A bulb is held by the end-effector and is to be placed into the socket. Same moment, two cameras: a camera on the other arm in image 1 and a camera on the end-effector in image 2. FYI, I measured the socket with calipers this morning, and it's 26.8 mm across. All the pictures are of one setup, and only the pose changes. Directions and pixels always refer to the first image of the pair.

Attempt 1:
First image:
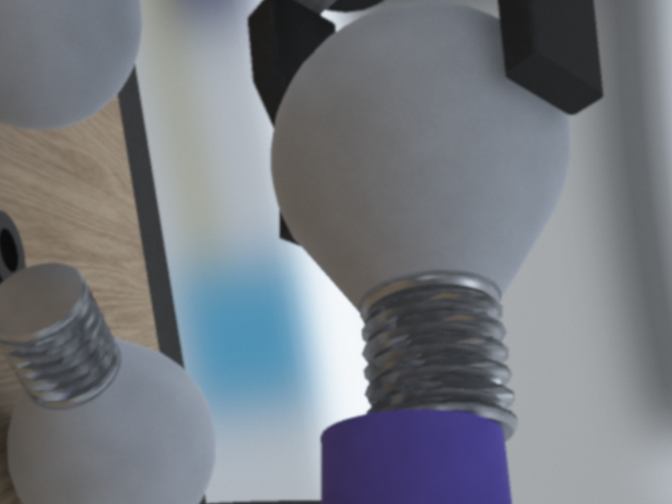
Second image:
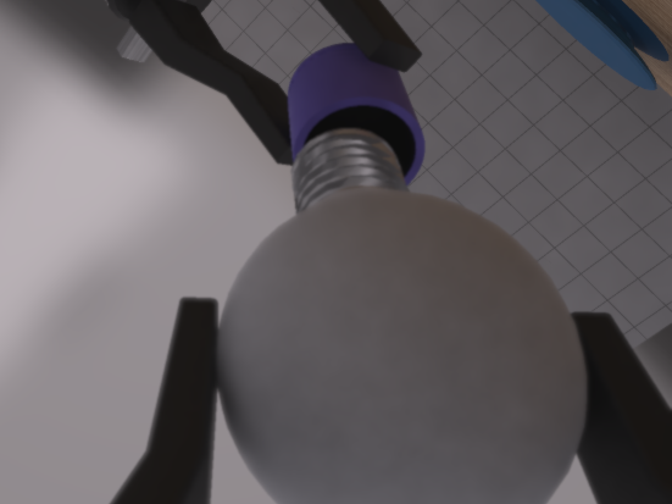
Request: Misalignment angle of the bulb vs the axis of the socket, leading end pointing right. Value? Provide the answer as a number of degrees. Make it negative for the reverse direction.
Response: 1
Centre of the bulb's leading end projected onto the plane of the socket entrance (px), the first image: (442, 439)
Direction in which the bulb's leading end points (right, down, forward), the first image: [-0.03, 0.91, -0.42]

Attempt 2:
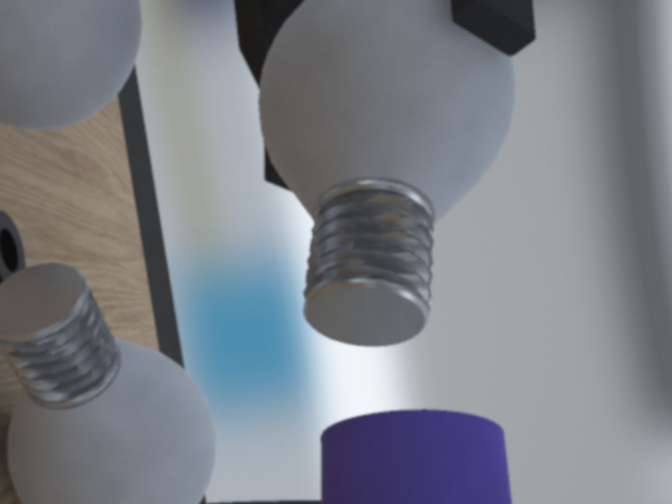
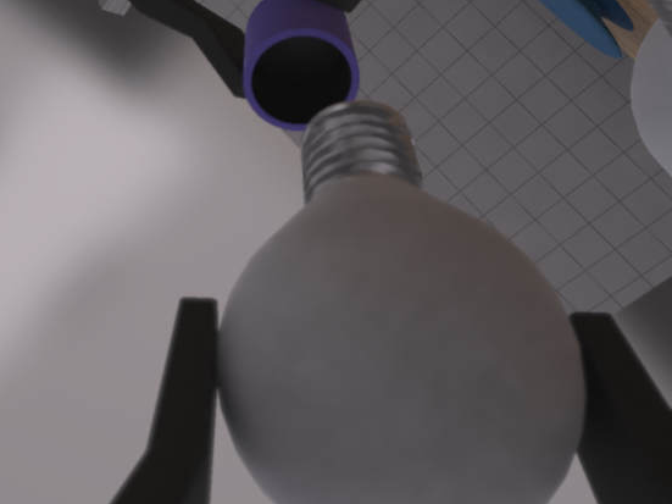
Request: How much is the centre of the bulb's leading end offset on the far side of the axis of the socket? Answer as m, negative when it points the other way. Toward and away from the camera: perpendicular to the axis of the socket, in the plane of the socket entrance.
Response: 0.009
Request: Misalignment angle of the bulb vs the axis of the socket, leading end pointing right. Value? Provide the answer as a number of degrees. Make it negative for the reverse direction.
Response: -6
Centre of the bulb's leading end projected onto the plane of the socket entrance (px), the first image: (369, 452)
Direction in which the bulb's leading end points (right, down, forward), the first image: [-0.16, 0.87, -0.47]

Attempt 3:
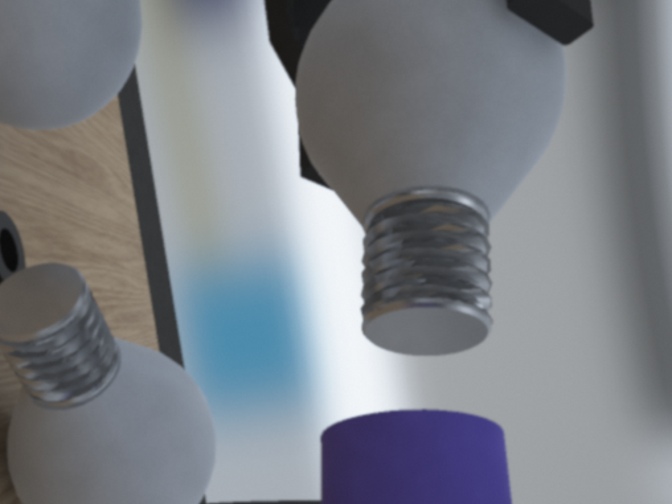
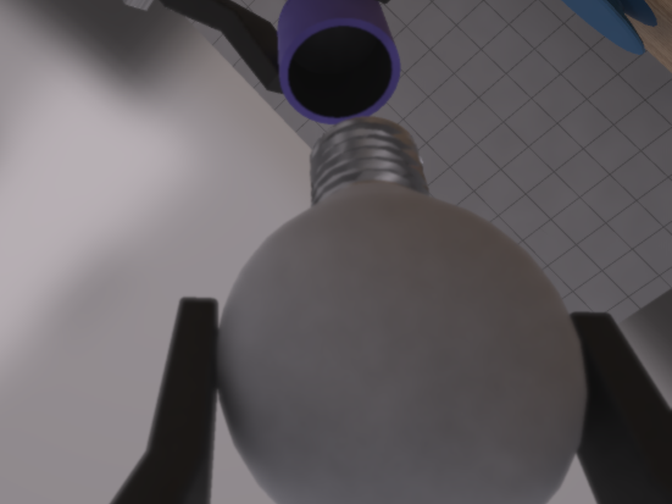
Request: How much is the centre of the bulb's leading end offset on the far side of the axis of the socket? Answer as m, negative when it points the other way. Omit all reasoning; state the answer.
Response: 0.010
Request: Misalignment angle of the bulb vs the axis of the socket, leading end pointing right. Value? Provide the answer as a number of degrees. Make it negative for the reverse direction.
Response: -4
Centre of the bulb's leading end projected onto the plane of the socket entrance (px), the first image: (433, 453)
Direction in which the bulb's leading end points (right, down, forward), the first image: [-0.11, 0.91, -0.39]

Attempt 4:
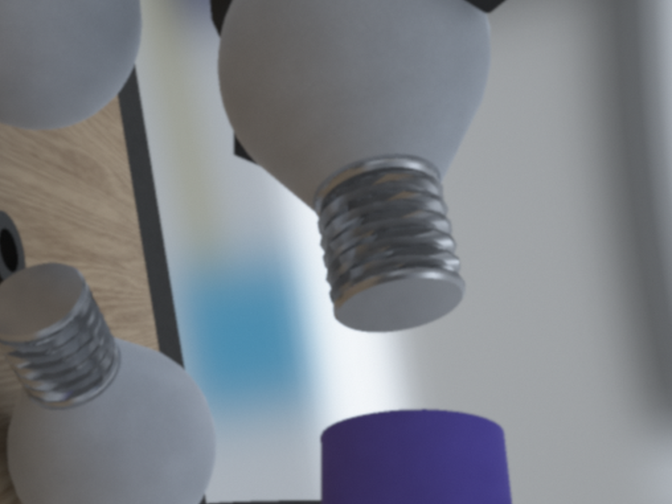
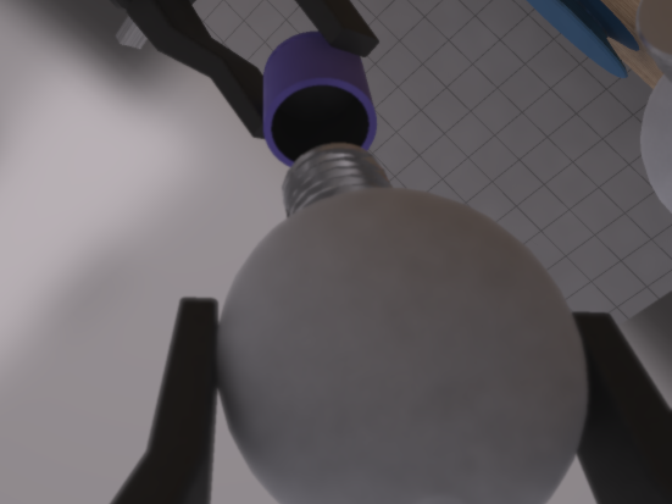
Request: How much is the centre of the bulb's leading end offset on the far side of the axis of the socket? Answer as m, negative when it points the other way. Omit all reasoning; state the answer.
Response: 0.002
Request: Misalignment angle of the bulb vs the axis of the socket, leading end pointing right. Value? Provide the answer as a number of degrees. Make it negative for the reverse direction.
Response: 7
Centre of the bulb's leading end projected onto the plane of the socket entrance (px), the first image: (407, 441)
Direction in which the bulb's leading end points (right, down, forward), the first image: [0.08, 0.91, -0.41]

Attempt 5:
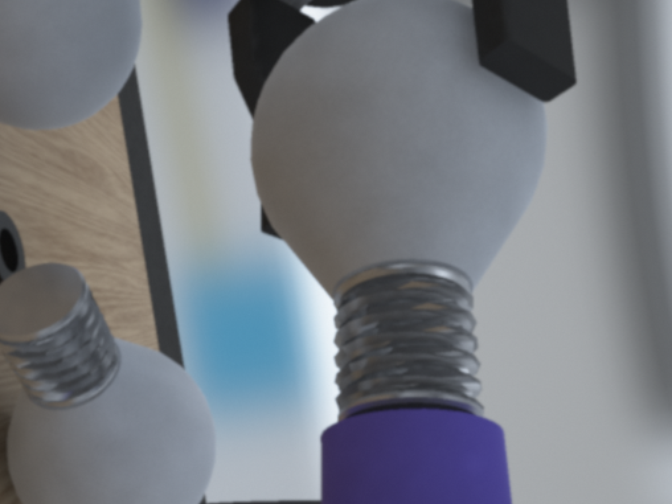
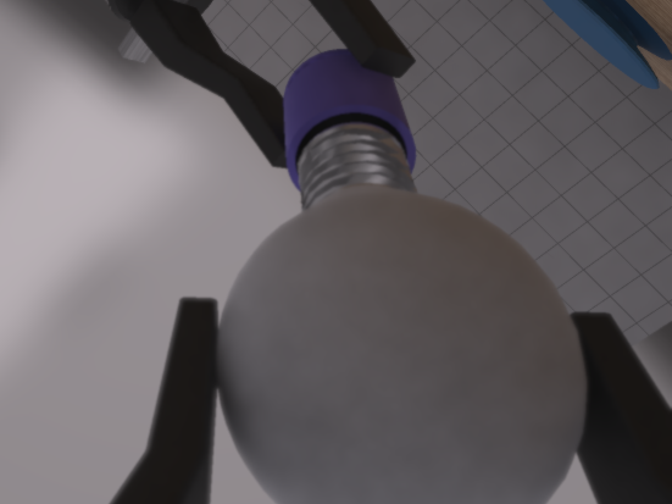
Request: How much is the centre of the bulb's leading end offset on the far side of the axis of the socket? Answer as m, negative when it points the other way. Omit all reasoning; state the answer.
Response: 0.000
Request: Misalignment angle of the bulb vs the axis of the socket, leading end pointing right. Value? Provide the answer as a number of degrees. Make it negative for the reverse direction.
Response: 0
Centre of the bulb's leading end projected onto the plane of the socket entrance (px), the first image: (409, 438)
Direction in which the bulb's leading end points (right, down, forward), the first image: [-0.05, 0.91, -0.41]
